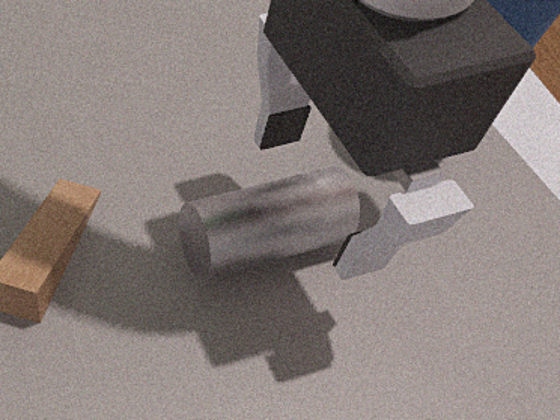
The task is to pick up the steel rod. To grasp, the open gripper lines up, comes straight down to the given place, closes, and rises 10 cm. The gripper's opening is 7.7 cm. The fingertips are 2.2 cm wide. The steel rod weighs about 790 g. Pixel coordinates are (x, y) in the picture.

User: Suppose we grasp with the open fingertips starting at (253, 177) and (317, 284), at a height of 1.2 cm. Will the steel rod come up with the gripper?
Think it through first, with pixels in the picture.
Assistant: Way in: clear.
The fingers overlap it by 2.8 cm from their tips.
Width at the pads: 3.9 cm
Once gripped, the pads press on it head-on.
Weight: about 790 g
Center of mass: (266, 223), 1.2 cm horizontally from the middle of where it's gripped
The pads can hold that.
Answer: Yes
